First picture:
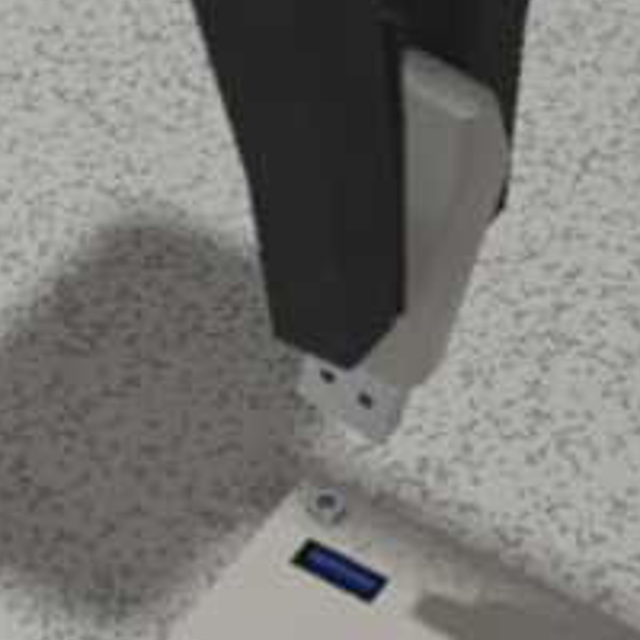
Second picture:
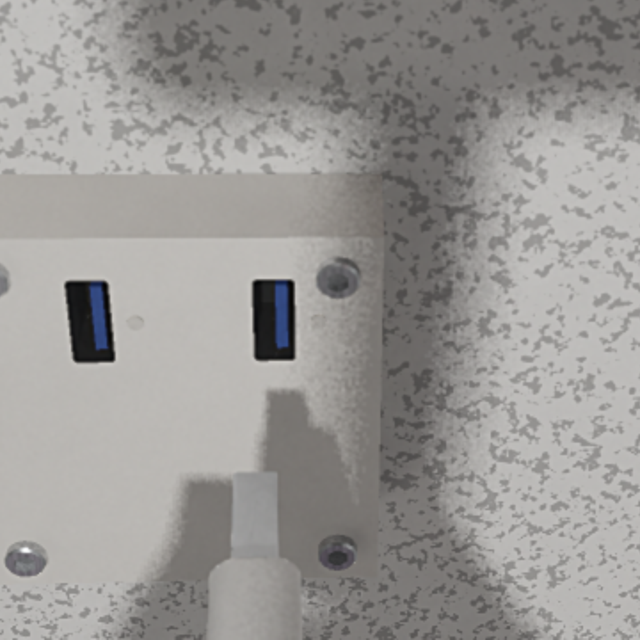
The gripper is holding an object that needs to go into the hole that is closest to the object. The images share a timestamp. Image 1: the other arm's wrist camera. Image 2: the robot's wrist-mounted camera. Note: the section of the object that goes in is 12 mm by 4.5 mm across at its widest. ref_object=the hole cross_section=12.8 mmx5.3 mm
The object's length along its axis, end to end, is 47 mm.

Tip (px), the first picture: (348, 410)
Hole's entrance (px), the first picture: (339, 570)
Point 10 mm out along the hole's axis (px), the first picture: (343, 523)
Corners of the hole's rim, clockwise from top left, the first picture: (308, 536), (391, 578), (370, 606), (287, 562)
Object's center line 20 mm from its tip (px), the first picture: (382, 287)
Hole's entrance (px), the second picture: (274, 320)
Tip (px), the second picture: (253, 507)
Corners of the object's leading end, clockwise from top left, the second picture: (233, 470), (277, 470), (273, 542), (231, 543)
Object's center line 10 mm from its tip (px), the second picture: (253, 588)
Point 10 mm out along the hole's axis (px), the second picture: (270, 374)
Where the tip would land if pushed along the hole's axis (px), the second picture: (266, 319)
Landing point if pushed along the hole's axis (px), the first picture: (333, 574)
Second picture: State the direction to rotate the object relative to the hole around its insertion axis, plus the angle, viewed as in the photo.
counterclockwise, 3°
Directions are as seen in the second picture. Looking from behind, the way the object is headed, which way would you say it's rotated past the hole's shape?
Clockwise.
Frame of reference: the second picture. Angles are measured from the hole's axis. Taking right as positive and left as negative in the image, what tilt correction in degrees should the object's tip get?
3°
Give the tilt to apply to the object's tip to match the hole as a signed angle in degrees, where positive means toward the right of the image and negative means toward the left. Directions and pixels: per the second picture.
+3°
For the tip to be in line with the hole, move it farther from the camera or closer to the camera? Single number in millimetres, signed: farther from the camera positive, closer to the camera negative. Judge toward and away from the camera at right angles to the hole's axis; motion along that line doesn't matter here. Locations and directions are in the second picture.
0.2
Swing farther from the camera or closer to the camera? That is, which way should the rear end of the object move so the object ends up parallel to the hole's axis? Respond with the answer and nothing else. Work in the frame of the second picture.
Closer
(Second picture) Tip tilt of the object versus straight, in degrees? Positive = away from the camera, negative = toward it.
-7°
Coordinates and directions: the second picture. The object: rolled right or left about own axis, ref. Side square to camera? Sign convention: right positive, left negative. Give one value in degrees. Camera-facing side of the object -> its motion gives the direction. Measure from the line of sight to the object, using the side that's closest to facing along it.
1
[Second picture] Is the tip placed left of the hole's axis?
Yes
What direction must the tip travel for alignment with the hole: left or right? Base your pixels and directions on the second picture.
Right
